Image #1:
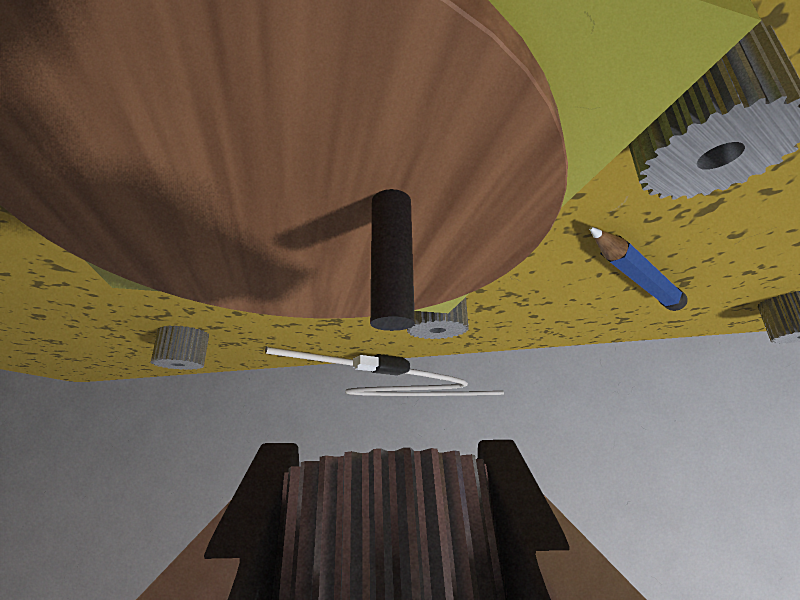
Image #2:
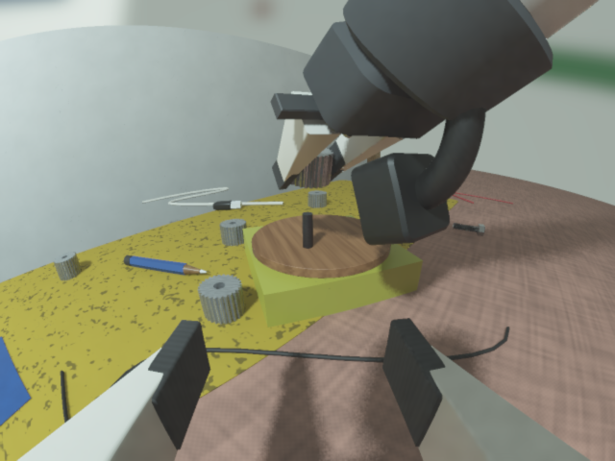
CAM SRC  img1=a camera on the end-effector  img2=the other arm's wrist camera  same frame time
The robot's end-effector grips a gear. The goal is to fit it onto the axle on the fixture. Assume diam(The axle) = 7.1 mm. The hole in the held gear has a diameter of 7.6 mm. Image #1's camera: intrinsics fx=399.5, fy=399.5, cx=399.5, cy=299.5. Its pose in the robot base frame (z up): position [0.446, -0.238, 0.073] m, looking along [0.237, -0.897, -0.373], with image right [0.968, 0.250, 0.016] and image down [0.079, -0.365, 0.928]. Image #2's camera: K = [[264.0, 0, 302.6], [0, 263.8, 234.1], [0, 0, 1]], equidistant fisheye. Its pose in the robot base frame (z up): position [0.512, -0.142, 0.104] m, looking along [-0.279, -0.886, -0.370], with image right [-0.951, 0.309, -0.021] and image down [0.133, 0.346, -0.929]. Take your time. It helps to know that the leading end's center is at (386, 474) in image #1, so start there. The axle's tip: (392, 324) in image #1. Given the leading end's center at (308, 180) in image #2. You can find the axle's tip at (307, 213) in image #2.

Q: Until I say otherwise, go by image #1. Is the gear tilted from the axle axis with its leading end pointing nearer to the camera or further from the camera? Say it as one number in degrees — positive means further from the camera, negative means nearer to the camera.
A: 13

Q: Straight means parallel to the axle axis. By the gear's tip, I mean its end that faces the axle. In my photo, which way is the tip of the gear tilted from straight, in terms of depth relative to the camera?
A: Away from the camera

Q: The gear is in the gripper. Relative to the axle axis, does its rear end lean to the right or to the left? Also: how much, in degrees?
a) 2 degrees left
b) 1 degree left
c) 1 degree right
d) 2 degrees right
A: d

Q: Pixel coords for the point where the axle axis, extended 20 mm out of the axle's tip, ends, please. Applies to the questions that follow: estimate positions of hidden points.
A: (393, 458)

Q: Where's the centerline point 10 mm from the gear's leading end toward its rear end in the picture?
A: (389, 559)

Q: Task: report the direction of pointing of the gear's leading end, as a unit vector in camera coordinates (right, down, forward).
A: [-0.06, -0.82, 0.57]

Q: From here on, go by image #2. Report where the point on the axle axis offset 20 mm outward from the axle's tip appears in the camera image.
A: (306, 183)

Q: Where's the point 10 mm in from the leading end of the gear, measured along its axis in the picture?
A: (309, 165)

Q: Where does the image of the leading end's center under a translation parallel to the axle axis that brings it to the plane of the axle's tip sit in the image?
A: (308, 213)

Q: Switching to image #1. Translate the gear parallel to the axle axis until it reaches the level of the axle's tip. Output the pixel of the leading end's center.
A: (385, 324)

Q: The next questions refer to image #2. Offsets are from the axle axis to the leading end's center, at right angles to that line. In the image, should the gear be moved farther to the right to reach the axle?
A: No

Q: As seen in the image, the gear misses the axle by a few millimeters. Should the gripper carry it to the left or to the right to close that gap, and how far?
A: To the left, 0.9 mm
